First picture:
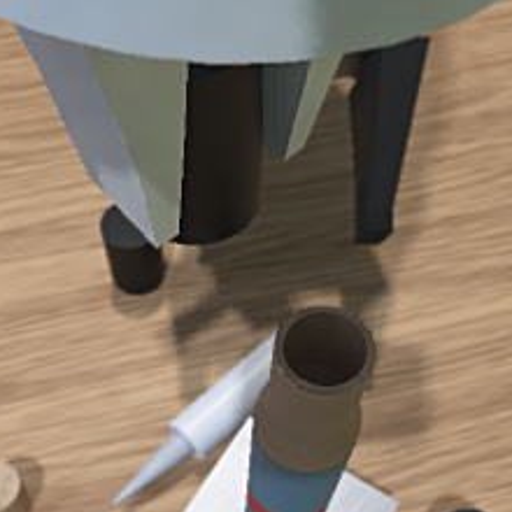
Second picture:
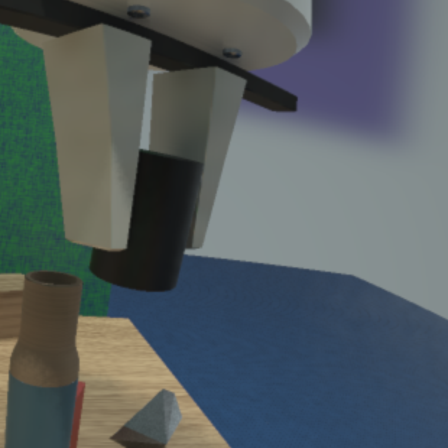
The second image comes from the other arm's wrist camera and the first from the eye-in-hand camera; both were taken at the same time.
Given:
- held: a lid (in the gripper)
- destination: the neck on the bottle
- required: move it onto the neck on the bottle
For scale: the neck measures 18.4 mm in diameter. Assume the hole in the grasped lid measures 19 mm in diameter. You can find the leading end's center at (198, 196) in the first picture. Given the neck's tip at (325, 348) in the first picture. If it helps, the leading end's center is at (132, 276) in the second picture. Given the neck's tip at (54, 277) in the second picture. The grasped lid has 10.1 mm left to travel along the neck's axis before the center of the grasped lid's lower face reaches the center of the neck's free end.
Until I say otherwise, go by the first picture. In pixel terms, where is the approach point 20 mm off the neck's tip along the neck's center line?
(342, 282)

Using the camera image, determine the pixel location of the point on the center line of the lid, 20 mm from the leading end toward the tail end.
(187, 99)

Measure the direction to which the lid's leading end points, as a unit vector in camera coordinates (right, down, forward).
[0.04, 0.43, 0.90]

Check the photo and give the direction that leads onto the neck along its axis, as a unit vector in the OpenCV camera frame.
[-0.01, 0.38, 0.92]

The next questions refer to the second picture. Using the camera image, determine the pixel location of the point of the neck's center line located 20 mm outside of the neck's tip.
(61, 214)

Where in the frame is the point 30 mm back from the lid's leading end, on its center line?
(156, 161)

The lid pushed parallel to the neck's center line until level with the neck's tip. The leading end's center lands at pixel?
(126, 312)

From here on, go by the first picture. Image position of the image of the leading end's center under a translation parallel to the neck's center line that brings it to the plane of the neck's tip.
(199, 233)

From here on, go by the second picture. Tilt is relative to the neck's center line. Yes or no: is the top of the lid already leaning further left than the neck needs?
no

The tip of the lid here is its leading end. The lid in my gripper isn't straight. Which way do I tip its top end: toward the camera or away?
Away from the camera.

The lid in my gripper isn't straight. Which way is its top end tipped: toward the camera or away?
Toward the camera.

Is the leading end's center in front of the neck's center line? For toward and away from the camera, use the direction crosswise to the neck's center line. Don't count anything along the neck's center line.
Yes

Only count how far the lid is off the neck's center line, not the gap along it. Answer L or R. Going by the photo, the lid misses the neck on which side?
R

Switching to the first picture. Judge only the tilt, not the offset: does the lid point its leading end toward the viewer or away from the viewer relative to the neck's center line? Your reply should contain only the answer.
Toward

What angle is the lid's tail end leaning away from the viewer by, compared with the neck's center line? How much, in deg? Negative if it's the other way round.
3
